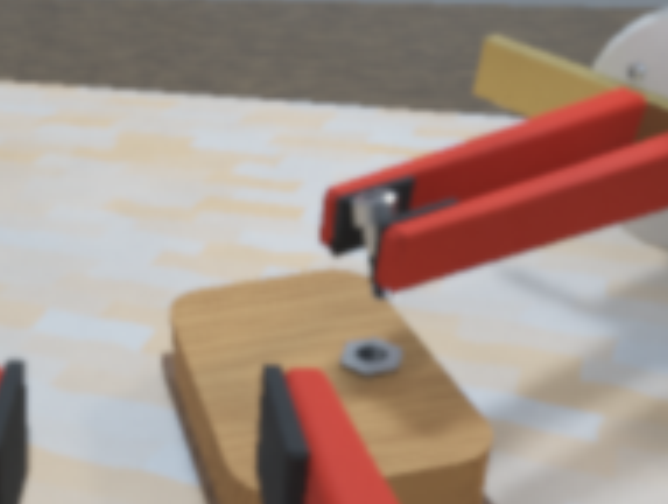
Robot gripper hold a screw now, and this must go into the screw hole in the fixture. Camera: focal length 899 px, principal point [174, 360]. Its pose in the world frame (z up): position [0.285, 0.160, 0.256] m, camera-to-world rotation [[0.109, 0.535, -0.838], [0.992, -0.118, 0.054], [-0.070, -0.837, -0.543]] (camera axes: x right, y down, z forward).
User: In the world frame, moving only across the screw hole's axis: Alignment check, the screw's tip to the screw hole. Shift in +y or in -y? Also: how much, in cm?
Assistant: -y, 0.28 cm
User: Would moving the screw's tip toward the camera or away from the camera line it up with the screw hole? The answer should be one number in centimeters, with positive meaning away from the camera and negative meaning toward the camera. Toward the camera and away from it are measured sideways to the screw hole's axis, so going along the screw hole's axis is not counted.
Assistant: -0.21
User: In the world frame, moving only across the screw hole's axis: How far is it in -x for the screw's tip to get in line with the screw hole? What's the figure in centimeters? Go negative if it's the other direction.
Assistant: -0.13
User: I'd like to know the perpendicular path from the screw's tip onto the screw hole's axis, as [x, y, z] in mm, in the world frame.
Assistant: [1.3, -2.8, 0.0]
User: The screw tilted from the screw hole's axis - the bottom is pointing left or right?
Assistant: right
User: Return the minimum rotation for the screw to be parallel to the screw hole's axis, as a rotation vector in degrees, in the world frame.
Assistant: [-6, 12, 0]
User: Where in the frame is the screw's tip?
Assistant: [384, 295]
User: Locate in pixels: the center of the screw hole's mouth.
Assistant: [371, 353]
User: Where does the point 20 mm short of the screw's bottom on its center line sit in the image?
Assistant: [375, 208]
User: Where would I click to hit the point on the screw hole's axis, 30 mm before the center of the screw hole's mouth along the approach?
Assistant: [378, 234]
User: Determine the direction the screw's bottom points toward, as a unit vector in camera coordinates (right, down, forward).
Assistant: [0.19, 0.91, 0.36]
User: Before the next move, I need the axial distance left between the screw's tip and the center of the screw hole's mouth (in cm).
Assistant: 1.40 cm
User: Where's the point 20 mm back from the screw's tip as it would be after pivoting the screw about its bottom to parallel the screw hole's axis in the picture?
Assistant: [390, 212]
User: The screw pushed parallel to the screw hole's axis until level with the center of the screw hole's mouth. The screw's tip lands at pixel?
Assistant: [381, 349]
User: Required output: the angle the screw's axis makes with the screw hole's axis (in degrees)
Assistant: 13°
